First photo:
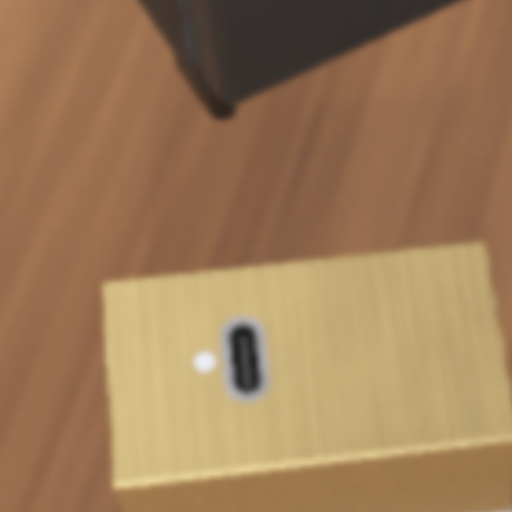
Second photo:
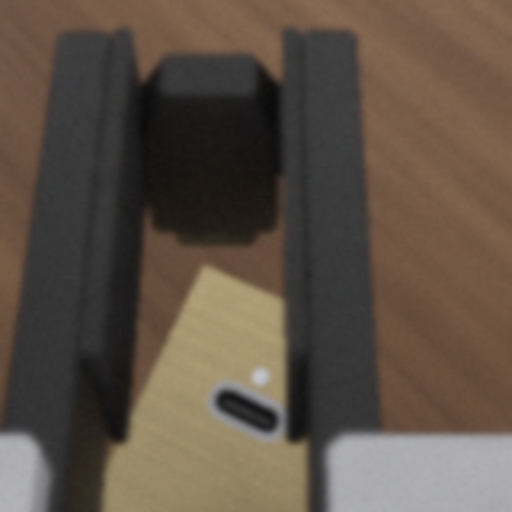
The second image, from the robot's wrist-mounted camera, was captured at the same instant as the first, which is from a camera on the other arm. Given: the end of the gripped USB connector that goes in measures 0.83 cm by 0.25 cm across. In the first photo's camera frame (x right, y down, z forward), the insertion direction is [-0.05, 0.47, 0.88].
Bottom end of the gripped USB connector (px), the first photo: (205, 87)
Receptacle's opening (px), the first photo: (245, 358)
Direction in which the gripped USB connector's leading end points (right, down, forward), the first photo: [-0.07, 0.50, 0.86]
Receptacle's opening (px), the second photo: (246, 410)
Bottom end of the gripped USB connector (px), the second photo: (217, 235)
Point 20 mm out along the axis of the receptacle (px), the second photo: (243, 353)
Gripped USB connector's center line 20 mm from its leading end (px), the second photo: (212, 141)
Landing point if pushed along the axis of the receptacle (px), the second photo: (232, 409)
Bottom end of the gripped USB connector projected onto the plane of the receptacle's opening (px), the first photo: (252, 371)
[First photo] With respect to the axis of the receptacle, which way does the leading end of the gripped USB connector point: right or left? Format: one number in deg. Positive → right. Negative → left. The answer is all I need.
-1
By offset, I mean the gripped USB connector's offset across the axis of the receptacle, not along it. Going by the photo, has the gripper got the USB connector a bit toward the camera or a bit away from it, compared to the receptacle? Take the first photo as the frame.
A bit toward the camera, 1.8 mm.
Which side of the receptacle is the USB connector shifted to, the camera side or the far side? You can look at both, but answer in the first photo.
The camera side, 1.8 mm.
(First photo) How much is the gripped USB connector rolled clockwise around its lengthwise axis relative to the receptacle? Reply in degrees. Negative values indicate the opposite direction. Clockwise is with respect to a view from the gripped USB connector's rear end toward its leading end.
-24
